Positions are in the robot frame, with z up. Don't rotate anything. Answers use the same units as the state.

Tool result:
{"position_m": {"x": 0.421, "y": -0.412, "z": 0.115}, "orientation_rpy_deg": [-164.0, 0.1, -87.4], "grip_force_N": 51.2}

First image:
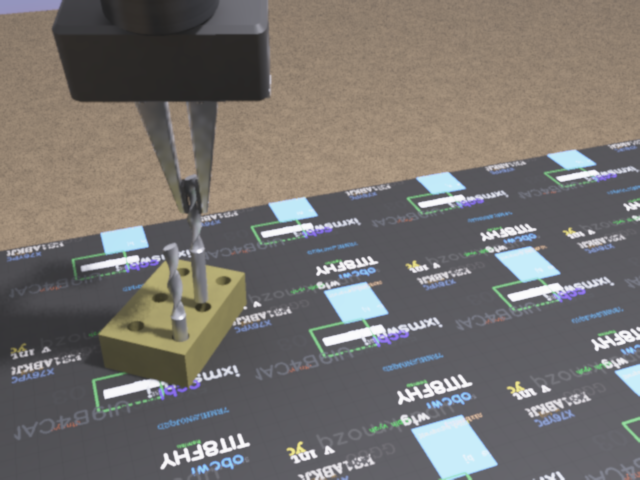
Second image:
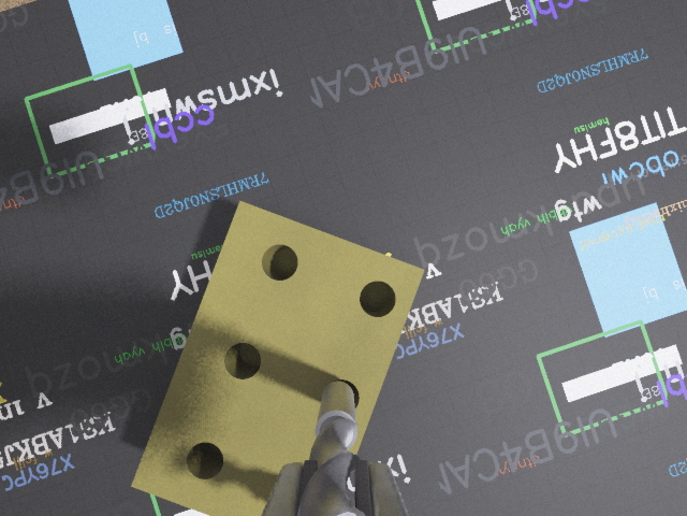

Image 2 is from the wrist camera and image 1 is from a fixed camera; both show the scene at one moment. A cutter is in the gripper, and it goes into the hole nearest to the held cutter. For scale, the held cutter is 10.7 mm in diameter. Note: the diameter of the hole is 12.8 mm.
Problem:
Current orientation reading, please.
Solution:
[-164.0, 0.1, -87.4]
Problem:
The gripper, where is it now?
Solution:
{"x": 0.421, "y": -0.412, "z": 0.115}
